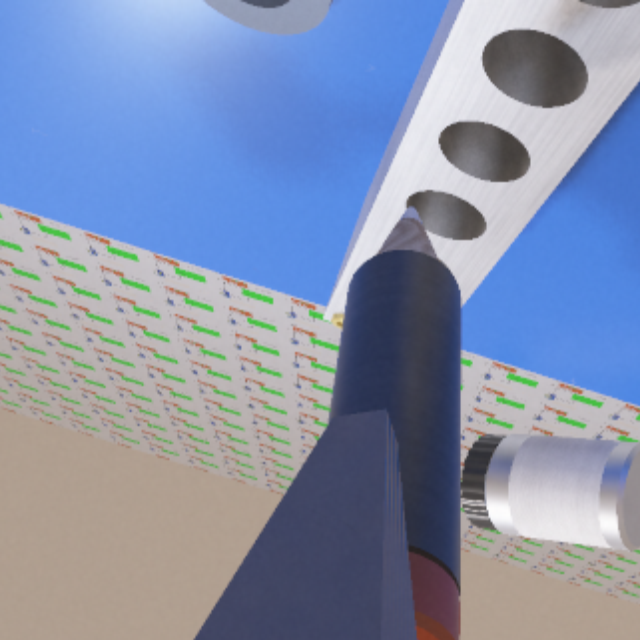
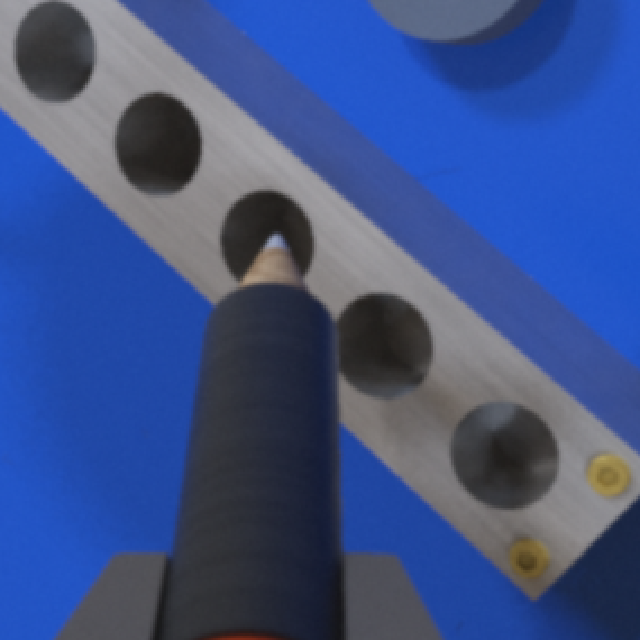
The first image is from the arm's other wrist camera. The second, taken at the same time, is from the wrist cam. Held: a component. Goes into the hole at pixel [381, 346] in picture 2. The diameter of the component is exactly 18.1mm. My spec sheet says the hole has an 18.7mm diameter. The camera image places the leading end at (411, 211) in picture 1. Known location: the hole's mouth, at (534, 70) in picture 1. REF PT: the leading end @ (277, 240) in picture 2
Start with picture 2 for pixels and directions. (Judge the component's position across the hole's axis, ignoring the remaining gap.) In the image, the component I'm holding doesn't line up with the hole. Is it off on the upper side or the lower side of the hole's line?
upper
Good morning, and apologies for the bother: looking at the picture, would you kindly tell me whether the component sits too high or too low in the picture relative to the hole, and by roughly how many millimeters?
Too high, by 22 mm
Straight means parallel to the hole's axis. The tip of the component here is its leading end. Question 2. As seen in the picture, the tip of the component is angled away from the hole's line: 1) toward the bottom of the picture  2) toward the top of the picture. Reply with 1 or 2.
2
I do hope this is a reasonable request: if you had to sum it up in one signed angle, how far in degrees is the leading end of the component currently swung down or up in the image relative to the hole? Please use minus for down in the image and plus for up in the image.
+29.6°
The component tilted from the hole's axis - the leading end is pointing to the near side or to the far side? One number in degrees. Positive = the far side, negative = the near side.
14.9
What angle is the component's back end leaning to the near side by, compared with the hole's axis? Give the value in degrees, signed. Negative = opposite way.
14.9
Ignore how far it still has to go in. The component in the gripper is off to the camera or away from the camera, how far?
Away from the camera, 1 mm.
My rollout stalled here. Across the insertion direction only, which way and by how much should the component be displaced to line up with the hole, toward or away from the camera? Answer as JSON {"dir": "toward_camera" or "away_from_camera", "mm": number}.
{"dir": "toward_camera", "mm": 1}
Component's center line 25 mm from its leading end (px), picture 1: (405, 288)
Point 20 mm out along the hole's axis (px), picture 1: (504, 168)
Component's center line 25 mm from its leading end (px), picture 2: (271, 327)
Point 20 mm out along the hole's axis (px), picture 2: (335, 367)
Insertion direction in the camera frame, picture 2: [0.43, -0.19, 0.88]
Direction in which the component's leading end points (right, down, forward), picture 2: [0.02, -0.57, 0.82]
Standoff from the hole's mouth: 23 mm
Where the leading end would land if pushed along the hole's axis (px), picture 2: (336, 228)
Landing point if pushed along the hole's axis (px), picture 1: (446, 105)
